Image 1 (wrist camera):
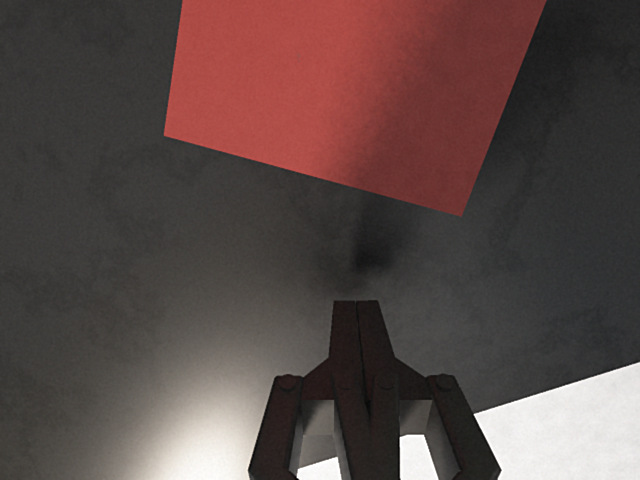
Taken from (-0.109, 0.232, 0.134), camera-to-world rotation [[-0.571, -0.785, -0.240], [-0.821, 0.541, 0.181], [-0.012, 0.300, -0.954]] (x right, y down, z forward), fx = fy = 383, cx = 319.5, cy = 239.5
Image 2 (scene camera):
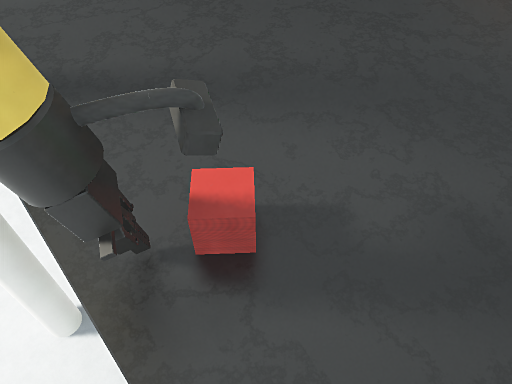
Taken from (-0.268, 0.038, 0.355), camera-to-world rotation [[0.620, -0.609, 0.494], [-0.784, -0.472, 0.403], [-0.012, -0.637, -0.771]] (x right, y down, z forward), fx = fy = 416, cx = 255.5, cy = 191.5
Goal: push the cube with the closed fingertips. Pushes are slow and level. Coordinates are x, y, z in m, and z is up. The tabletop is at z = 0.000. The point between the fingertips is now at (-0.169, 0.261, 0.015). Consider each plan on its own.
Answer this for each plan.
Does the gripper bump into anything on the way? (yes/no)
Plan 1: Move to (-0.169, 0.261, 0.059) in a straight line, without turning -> no
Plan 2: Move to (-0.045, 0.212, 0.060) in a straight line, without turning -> yes
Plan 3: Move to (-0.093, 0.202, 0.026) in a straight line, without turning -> yes
